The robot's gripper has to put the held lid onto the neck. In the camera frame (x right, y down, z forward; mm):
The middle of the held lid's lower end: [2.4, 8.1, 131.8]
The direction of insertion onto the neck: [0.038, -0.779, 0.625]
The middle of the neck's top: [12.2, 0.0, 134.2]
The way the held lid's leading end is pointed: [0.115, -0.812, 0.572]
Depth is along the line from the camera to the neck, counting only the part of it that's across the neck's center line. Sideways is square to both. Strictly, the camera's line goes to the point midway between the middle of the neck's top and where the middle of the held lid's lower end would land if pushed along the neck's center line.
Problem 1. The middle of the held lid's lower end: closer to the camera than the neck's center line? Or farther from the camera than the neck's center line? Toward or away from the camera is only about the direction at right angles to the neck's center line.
Farther
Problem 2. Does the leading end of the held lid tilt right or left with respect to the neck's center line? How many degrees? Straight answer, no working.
5° right
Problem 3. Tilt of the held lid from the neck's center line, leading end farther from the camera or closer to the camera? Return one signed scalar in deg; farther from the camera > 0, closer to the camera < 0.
-3
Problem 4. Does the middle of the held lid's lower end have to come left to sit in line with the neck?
No
